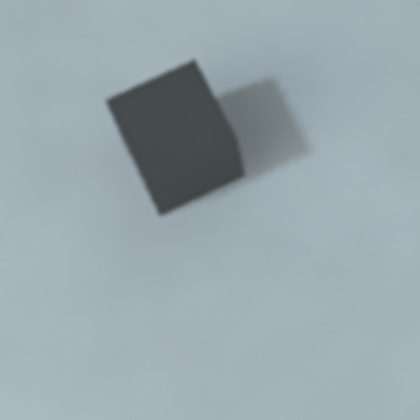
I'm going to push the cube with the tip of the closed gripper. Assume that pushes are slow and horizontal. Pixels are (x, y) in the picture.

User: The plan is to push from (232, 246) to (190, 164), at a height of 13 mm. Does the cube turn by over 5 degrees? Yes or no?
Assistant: No
